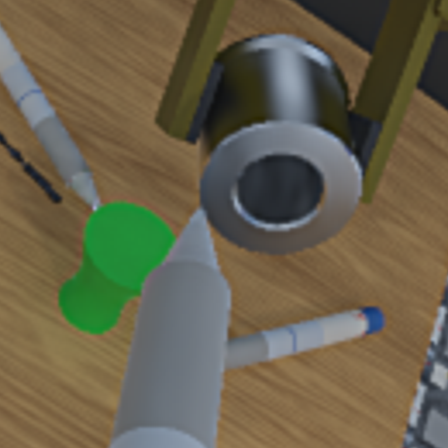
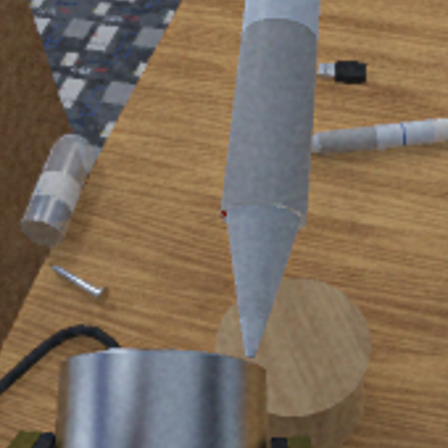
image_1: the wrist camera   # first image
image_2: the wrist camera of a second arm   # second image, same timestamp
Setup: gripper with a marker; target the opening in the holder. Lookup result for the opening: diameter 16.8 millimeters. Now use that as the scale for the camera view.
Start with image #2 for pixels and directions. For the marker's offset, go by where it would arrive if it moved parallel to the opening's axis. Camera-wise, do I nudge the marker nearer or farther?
nearer
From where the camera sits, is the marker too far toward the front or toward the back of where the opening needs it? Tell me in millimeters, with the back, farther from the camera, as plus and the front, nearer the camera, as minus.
+7.0 mm
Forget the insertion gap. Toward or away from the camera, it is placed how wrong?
Too far away from the camera
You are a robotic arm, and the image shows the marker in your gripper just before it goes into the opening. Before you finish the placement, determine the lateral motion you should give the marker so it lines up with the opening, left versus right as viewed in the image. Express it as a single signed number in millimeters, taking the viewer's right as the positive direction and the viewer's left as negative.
-13.8 mm
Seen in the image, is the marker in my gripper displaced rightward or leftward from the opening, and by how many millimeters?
Rightward, 13.8 mm
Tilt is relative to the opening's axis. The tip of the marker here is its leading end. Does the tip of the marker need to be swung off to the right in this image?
Yes.
